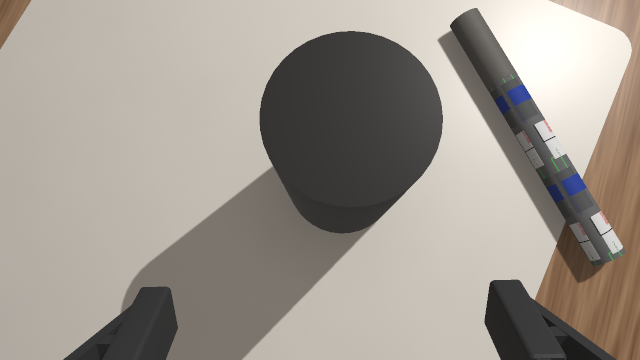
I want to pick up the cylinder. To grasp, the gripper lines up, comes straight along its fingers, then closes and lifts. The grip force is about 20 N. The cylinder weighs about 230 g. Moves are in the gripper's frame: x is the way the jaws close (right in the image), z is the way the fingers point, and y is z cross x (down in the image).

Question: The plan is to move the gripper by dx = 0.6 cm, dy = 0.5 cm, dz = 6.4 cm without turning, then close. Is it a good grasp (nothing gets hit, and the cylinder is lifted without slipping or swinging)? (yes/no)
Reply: no

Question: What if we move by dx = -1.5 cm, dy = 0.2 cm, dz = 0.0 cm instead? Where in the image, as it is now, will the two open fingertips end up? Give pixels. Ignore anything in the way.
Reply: [113, 314] and [421, 308]

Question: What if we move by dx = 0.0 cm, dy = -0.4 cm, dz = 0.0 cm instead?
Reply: [173, 295] and [488, 289]

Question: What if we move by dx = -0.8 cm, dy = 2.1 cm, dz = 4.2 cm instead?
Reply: [195, 275] and [414, 271]

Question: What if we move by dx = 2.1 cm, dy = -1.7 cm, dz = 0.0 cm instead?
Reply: [259, 244] and [592, 237]

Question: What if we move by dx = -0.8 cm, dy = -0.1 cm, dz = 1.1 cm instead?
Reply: [156, 278] and [442, 272]
